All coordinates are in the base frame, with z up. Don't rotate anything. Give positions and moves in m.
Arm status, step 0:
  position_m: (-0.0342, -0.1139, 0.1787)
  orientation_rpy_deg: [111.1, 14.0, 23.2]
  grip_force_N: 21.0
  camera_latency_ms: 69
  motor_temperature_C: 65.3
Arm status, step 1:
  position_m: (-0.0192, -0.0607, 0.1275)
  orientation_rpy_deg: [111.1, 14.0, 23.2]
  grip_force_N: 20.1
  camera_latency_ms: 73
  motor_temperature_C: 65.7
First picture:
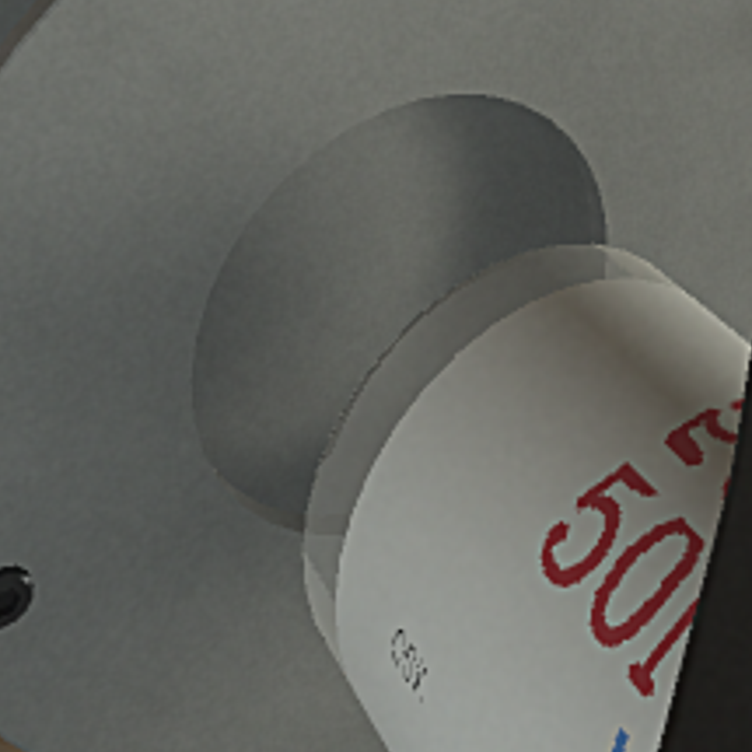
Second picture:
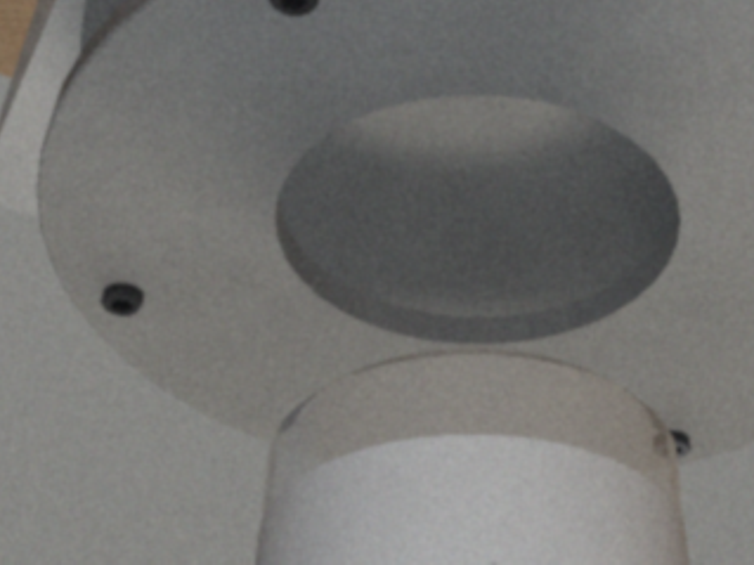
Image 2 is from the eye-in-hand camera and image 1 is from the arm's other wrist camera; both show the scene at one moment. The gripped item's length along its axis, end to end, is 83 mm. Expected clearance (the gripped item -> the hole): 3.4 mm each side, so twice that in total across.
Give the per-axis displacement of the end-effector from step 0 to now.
(0.0150, 0.0532, -0.0512)
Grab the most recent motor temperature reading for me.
65.7 C
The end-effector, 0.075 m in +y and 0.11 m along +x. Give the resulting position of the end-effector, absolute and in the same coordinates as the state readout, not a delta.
(0.0908, 0.0143, 0.1275)
